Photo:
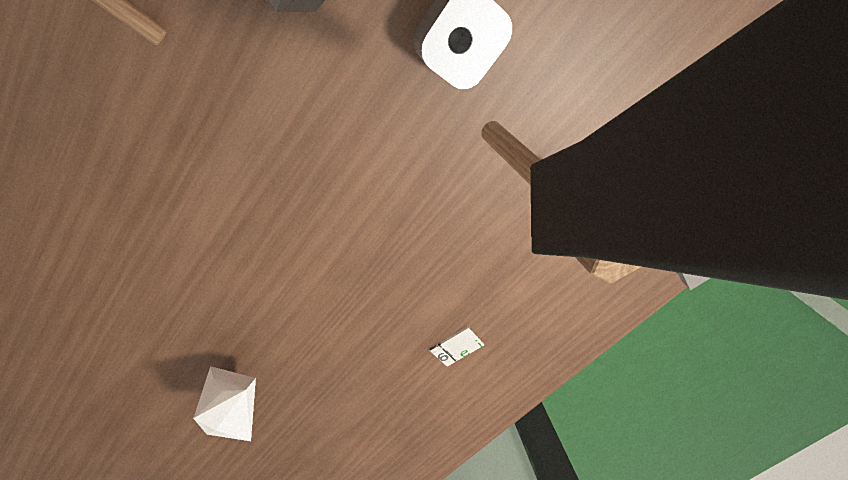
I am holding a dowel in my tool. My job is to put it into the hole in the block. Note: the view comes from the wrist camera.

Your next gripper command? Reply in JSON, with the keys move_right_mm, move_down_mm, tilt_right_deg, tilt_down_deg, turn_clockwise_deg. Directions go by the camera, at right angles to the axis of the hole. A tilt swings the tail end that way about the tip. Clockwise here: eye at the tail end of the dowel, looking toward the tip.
{"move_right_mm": 0.7, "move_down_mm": -19.4, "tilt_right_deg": -7, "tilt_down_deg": -2, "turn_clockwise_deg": 0}
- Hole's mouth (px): (460, 40)
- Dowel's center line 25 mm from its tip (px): (527, 164)
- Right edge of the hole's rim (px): (472, 40)
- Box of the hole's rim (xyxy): [448, 27, 472, 53]
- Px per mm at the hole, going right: 2.5
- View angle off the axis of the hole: 19°
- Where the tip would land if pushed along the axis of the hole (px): (456, 91)
